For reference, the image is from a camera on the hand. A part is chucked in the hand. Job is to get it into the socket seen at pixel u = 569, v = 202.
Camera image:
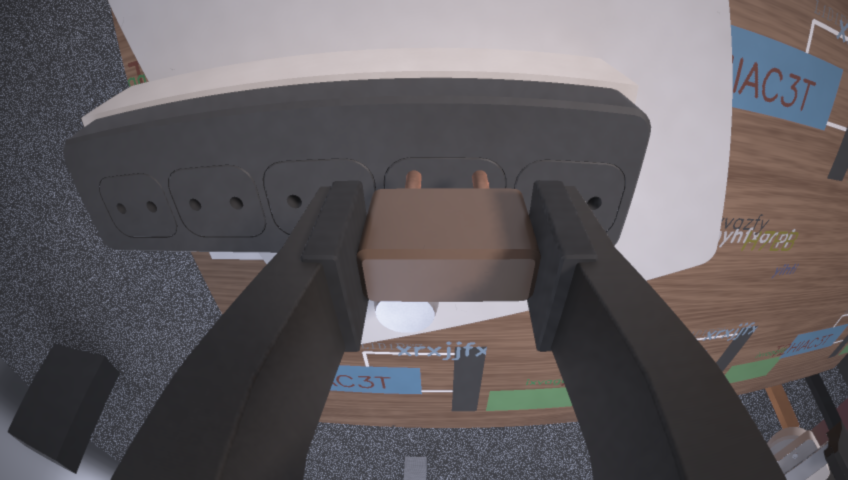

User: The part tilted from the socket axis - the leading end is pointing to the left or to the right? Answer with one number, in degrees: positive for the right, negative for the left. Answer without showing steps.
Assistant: 0
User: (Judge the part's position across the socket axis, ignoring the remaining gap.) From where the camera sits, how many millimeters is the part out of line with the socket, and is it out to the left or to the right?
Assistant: 34.8 mm, to the left
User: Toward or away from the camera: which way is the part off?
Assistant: Toward the camera
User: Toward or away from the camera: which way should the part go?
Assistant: Away from the camera
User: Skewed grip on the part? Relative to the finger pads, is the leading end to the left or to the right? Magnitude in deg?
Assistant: 0°
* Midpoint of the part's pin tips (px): (446, 176)
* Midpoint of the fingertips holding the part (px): (447, 228)
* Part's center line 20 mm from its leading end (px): (447, 214)
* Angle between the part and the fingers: 0°
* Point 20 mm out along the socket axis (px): (585, 239)
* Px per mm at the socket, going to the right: 2.9
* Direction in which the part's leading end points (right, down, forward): [0.02, -0.62, 0.78]
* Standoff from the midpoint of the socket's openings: 8.9 mm
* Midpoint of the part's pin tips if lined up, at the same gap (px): (575, 217)
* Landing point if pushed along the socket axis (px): (446, 161)
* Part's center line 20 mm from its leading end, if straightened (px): (447, 215)
